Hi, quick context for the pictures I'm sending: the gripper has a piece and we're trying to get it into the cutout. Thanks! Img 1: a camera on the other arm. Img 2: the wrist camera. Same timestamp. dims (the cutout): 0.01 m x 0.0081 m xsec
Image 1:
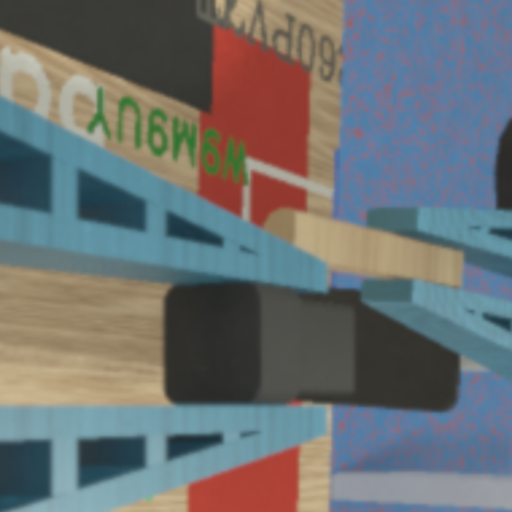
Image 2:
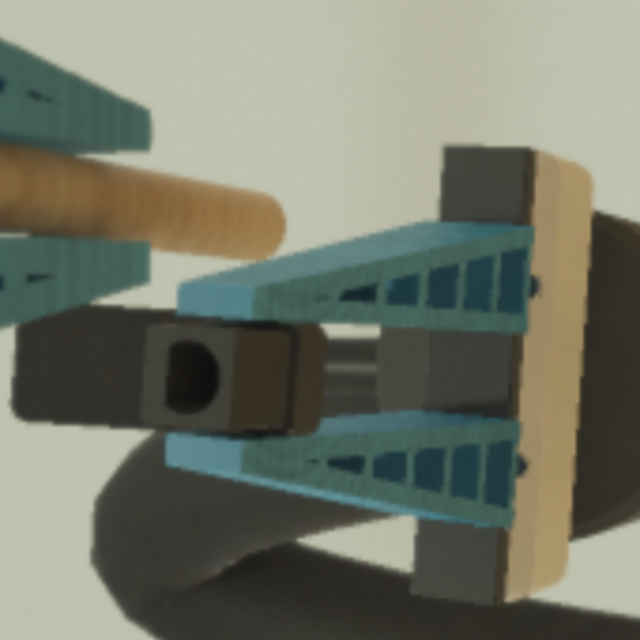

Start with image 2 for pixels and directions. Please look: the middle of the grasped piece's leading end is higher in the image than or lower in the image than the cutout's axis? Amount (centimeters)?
Higher, 1.97 cm

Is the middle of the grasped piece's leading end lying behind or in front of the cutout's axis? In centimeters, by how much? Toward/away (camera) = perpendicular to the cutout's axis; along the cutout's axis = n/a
In front, 1.40 cm

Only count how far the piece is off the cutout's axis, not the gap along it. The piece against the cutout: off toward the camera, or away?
toward the camera

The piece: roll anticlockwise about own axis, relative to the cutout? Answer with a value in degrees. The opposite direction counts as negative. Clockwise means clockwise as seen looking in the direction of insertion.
3
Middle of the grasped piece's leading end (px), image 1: (282, 234)
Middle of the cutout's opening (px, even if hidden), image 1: (317, 351)
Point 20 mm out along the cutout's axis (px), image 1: (383, 355)
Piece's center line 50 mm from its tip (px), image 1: (426, 264)
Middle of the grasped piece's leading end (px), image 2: (255, 226)
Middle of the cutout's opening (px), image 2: (187, 377)
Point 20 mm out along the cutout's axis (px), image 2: (106, 378)
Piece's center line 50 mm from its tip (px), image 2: (22, 190)
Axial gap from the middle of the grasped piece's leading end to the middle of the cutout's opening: 1.06 cm
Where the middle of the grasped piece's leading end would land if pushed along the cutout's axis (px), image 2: (292, 232)
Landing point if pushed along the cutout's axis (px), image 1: (243, 226)

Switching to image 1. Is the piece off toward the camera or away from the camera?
away from the camera
